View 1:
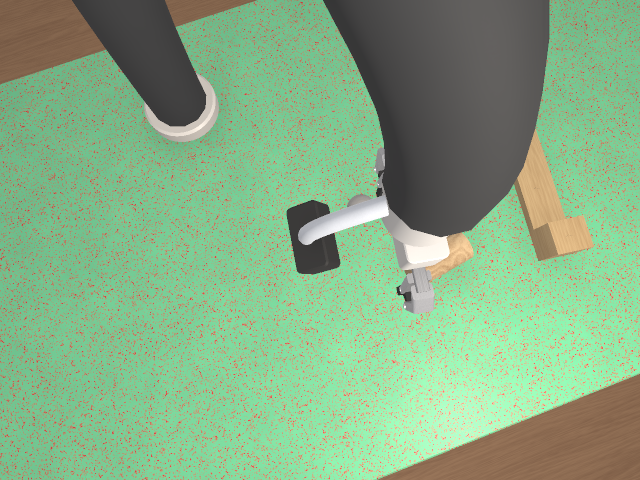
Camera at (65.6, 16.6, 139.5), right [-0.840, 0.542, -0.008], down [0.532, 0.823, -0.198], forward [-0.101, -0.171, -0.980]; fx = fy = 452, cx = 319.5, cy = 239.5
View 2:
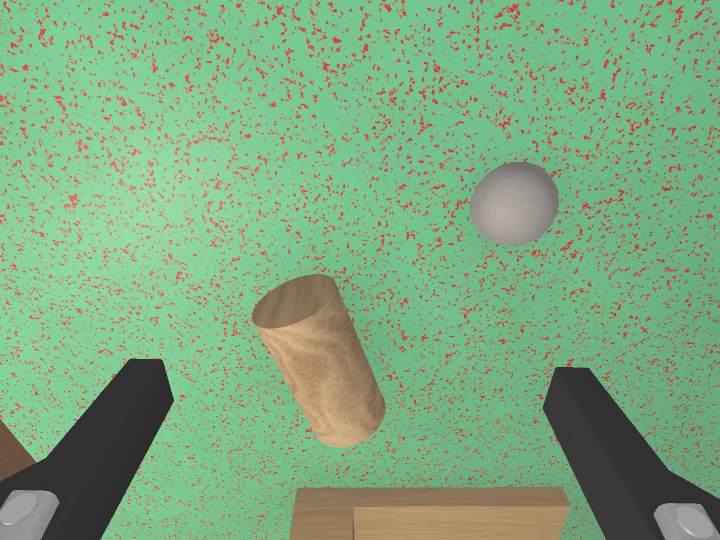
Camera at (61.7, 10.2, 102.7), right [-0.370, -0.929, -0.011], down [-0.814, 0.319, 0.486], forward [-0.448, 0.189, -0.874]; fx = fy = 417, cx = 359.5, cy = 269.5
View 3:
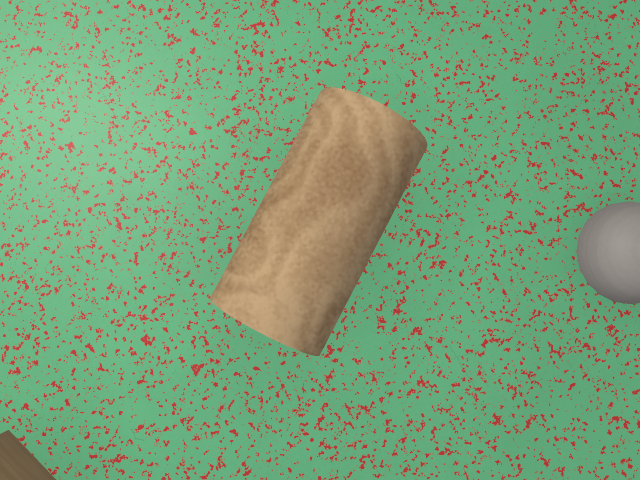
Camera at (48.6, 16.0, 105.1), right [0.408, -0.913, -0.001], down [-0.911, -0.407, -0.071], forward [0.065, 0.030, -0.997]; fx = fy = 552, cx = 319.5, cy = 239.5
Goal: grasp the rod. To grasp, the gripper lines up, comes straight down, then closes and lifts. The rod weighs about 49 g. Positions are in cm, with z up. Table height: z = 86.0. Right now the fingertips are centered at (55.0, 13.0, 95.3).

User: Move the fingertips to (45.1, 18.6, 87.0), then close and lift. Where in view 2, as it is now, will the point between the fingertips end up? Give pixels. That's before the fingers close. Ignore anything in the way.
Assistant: (332, 426)

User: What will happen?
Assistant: The fingers miss it, and close on air.

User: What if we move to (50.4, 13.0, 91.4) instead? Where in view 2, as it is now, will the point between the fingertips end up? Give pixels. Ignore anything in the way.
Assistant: (406, 394)

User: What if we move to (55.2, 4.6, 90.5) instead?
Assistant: (620, 186)

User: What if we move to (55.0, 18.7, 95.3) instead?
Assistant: (158, 442)

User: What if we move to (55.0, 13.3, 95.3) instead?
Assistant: (347, 388)

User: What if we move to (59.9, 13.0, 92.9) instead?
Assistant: (282, 166)

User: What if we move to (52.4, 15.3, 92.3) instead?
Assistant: (325, 391)

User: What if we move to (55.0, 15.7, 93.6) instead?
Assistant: (272, 366)
